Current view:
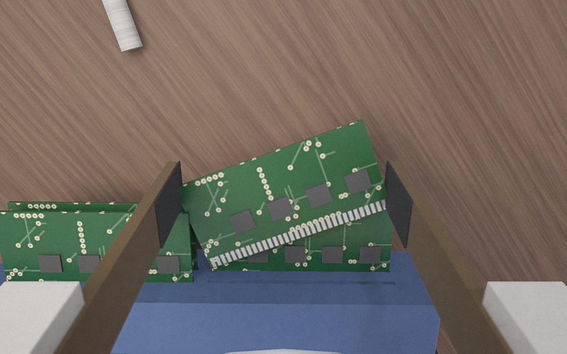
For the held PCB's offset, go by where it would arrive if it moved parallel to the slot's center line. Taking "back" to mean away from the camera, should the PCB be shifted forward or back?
forward
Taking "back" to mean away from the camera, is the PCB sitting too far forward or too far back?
too far back
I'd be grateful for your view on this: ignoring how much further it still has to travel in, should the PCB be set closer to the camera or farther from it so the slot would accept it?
closer
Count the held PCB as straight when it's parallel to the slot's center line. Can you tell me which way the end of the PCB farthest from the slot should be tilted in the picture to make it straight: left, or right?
Right
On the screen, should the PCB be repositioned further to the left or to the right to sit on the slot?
It should be repositioned further to the right.
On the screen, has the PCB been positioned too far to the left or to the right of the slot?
It has been positioned too far to the left.
